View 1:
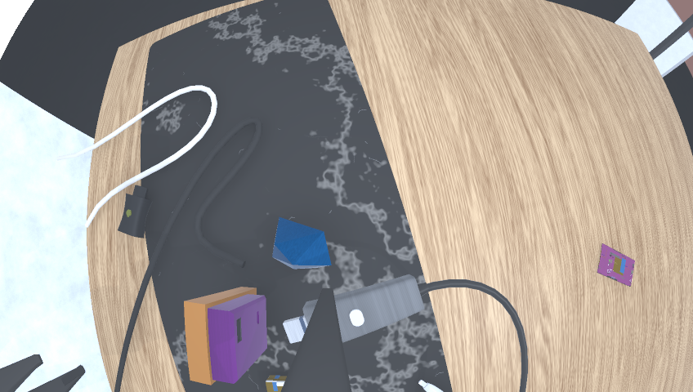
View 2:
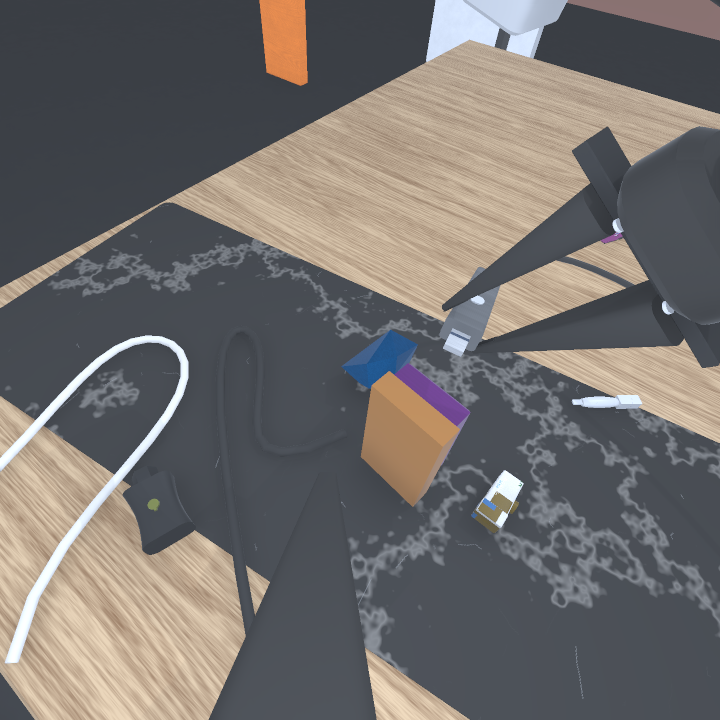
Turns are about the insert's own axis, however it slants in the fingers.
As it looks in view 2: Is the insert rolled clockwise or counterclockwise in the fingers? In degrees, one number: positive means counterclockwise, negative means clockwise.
29.9
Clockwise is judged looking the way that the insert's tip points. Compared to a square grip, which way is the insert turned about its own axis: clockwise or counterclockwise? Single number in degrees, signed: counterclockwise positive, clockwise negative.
-29.9
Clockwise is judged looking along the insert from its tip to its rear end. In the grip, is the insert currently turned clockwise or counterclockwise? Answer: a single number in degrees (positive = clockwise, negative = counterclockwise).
-29.9
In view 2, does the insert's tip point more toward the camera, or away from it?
Toward
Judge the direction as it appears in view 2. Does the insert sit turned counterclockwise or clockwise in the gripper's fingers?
Counterclockwise
